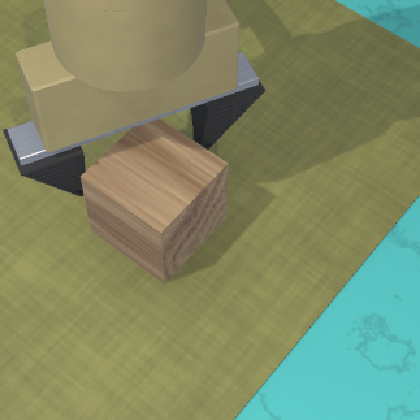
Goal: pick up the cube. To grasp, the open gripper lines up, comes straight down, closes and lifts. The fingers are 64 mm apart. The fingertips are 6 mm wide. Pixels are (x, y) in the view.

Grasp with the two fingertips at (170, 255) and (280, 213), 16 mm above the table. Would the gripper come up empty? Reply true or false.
true
